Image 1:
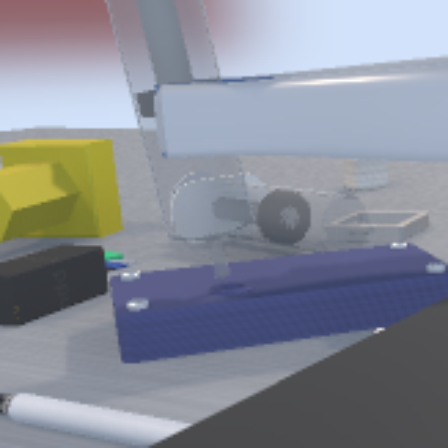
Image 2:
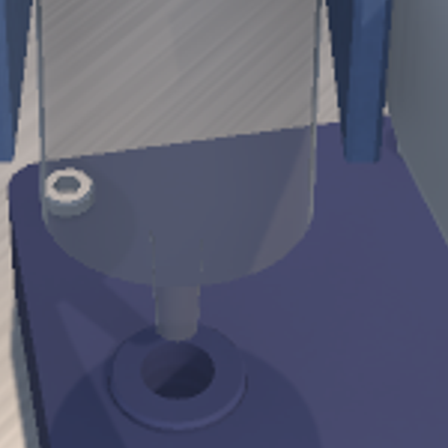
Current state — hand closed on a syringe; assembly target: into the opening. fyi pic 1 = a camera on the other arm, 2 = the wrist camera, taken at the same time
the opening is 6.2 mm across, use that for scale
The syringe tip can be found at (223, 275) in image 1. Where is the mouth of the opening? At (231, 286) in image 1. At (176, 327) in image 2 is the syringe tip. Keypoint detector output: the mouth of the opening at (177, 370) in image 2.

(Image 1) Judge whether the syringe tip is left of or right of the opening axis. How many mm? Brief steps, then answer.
Lower end at (223, 275), opening at (231, 286)
Gap along the axis ≈ 3.2 mm
Pushed straight in, it lands at (224, 286)
Its miss has a component of 6.9 px left
Scale that way ≈ 3.96 px/mm
Offset = 6.9 / 3.96 = 1.7 mm
Answer: left, 1.7 mm
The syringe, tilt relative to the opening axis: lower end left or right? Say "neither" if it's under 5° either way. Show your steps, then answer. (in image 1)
Lower end at (223, 275)
50 mm back along its center line: (176, 84)
If it were straight, that would be at (203, 82)
The difference has a component of 27.3 px left
At about 4.2 px/mm, that's 27.3 / 4.2 = 6.5 mm
Its back end leans asin(6.5 / 50) = 7° that way, so its lower end points right
Answer: right
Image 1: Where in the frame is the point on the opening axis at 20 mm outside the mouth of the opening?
(223, 211)
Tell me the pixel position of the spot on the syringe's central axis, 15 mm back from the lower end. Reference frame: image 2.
(177, 178)
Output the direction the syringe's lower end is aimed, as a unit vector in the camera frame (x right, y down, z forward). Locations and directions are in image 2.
[-0.01, 0.92, 0.40]
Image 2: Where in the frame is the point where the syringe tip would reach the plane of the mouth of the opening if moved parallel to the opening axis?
(176, 354)
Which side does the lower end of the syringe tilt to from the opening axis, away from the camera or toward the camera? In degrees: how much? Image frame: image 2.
toward, 8°
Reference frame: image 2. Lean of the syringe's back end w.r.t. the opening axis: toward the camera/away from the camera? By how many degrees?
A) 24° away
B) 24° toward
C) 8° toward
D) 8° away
D
